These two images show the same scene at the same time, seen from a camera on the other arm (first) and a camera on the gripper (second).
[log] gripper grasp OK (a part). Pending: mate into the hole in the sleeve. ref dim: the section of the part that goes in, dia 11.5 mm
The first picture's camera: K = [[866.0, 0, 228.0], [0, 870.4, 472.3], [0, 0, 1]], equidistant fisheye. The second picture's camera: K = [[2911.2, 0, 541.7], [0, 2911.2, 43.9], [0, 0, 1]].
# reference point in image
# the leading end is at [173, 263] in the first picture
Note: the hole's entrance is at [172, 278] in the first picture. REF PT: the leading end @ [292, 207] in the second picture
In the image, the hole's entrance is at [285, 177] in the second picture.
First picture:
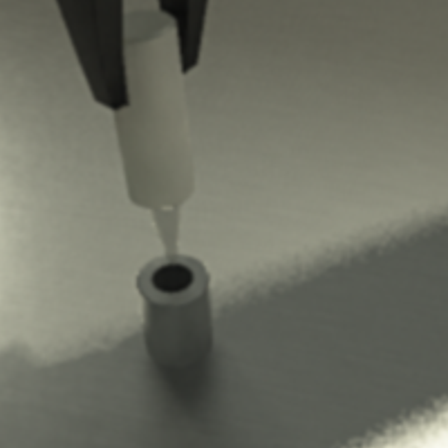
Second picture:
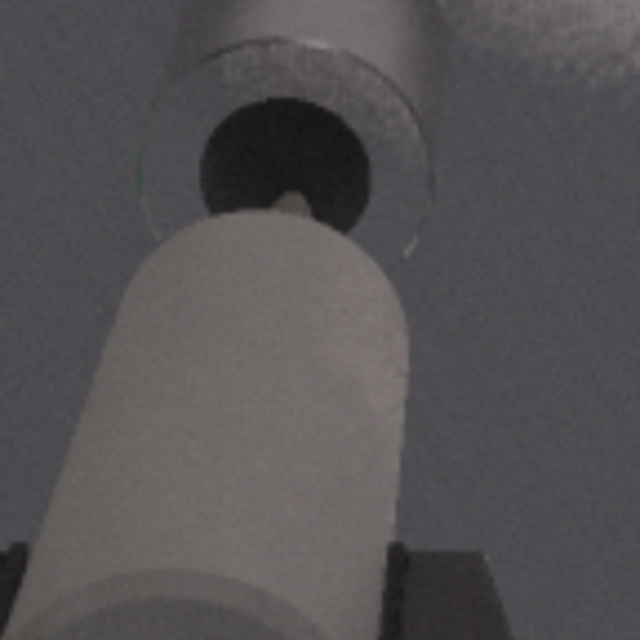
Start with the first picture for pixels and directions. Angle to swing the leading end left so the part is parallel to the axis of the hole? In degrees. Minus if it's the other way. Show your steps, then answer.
Leading end at [173, 263]
50 mm back along its center line: [151, 122]
If it were straight, that would be at [160, 127]
The difference has a component of 8.4 px left
At about 3.79 px/mm, that's 8.4 / 3.79 = 2.2 mm
Its back end leans asin(2.2 / 50) = 3° that way, so its leading end points right
So: +3
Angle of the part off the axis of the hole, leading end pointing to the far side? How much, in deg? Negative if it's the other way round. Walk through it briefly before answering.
If it were straight, the part would be seen about 47° from end-on
It's seen about 51° from end-on
Its back end leans 51 - 47 = 4° to the far side, so its leading end points to the near side
So: -4
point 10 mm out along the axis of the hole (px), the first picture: [170, 254]
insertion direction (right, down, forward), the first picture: [0.02, 0.54, 0.84]
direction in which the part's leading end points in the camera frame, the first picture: [0.07, 0.59, 0.81]
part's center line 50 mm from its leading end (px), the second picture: [229, 496]
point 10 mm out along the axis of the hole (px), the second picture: [274, 232]
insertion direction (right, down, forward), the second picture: [0.00, -0.35, 0.94]
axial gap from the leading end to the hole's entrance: 5.6 mm
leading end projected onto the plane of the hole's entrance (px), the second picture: [298, 177]
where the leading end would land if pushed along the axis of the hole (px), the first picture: [174, 276]
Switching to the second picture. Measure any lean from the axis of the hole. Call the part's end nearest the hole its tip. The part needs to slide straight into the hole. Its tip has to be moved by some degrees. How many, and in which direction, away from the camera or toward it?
4 degrees, toward the camera.
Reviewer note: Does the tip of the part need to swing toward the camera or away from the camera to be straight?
The tip needs to swing 4° toward the camera.
